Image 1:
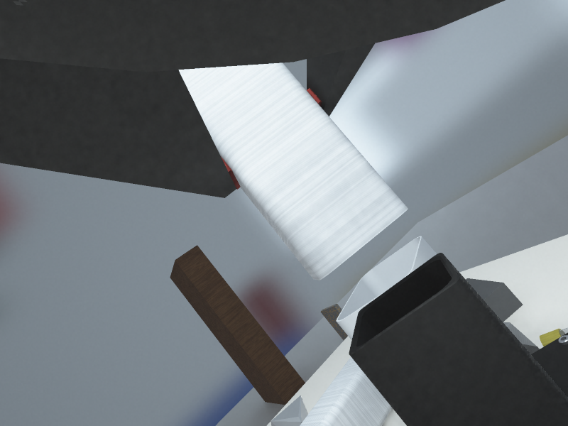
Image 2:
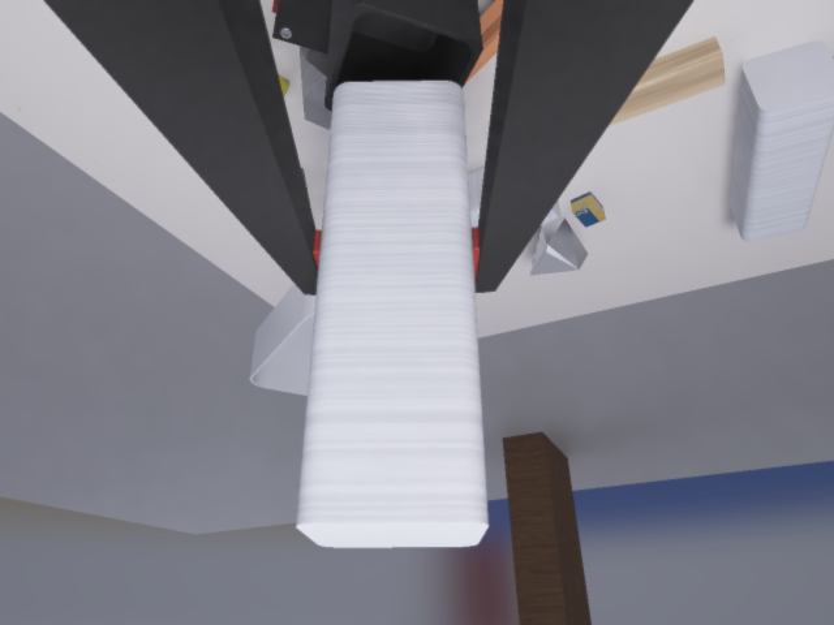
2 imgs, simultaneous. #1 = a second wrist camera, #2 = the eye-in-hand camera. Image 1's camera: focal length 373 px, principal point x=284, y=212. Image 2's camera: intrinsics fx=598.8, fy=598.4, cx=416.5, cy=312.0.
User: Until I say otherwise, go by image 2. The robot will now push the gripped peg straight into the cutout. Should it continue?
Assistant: No. Turn the gripped peg 21° clockwise, as seen from its back end. Then slide it straight in.
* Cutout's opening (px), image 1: x=399, y=297
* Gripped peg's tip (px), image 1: x=356, y=246
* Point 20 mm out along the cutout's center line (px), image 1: x=363, y=255
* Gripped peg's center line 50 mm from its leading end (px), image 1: x=274, y=147
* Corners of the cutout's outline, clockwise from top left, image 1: x=361, y=310, x=436, y=255, x=452, y=280, x=353, y=350
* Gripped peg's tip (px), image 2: x=400, y=130
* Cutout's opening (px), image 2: x=400, y=78
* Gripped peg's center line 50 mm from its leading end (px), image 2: x=398, y=262
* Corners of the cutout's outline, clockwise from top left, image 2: x=359, y=10, x=477, y=48, x=432, y=134, x=329, y=106
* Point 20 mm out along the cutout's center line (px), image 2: x=400, y=120
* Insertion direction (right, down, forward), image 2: [-0.02, -0.87, 0.49]
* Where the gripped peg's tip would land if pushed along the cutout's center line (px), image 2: x=399, y=79
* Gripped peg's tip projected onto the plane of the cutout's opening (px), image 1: x=399, y=297
